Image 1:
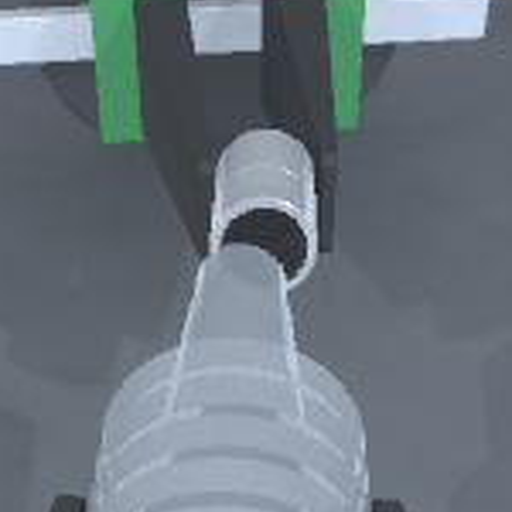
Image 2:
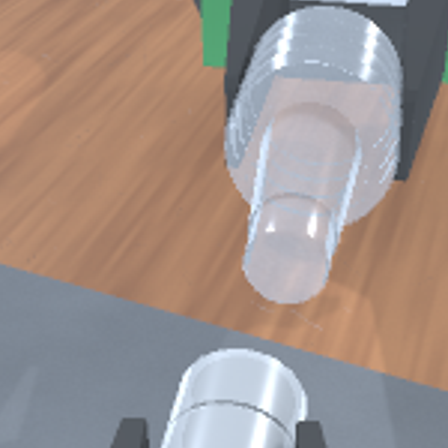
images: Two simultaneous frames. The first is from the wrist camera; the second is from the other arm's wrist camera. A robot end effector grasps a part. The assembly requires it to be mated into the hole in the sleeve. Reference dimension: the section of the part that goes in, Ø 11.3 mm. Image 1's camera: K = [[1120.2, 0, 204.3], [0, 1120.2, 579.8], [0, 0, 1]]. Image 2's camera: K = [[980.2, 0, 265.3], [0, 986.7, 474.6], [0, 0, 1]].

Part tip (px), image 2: [285, 268]
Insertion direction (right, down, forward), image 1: [0.05, -0.70, 0.71]
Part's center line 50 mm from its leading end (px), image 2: [319, 111]
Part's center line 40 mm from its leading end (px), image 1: [230, 484]
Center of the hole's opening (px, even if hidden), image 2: [243, 399]
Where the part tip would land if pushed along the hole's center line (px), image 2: [266, 360]
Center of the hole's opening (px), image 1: [263, 249]
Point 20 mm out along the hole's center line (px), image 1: [261, 324]
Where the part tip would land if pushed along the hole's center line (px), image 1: [244, 209]
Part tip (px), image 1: [241, 283]
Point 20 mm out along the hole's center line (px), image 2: [264, 307]

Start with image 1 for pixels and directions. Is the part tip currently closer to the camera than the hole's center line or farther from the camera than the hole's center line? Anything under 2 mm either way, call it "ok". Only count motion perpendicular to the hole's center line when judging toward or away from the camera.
Closer
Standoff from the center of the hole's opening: 20.2 mm
